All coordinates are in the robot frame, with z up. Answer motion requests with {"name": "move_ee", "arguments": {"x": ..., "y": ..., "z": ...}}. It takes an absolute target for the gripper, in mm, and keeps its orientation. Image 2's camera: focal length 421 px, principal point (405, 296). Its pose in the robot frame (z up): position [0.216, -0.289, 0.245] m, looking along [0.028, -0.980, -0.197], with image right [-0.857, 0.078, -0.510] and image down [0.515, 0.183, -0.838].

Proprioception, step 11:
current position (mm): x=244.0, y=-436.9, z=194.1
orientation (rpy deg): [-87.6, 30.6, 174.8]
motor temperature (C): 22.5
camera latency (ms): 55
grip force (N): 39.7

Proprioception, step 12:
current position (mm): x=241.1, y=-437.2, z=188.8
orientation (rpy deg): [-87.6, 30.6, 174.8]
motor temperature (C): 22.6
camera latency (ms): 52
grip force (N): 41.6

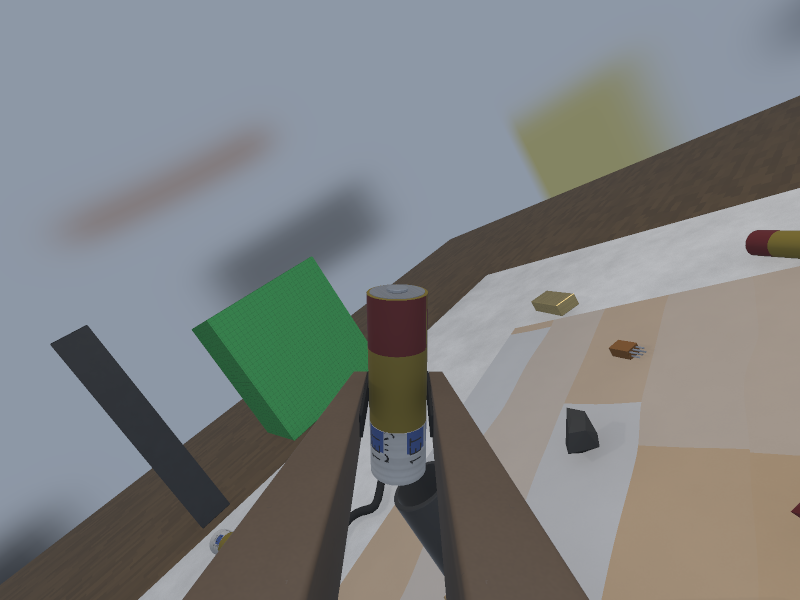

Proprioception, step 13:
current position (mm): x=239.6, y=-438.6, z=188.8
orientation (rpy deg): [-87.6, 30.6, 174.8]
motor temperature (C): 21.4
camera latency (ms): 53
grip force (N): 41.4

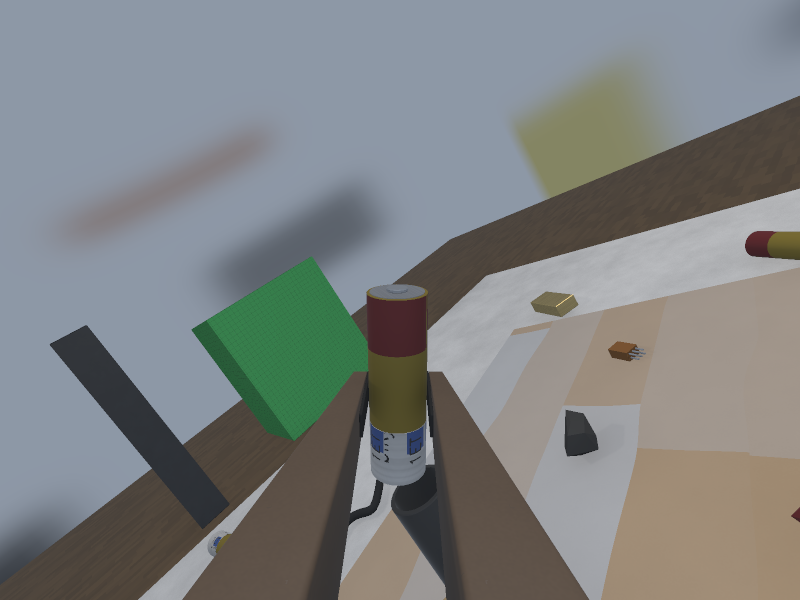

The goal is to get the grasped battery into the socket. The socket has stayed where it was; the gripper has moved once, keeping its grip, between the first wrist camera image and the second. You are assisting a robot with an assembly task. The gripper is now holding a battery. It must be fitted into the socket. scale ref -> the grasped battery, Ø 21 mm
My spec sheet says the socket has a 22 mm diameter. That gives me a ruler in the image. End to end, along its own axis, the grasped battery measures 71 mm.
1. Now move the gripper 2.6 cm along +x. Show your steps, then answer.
Now at x=239.6, y=-438.6, z=188.8
Move by x=26.0, y=0.0, z=0.0
x: 239.6 + 26.0 = 265.6
y: -438.6 + 0.0 = -438.6
z: 188.8 + 0.0 = 188.8
Final answer: {"name": "move_ee", "arguments": {"x": 265.6, "y": -438.6, "z": 188.8}}
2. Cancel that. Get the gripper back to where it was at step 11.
{"name": "move_ee", "arguments": {"x": 244.0, "y": -436.9, "z": 194.1}}
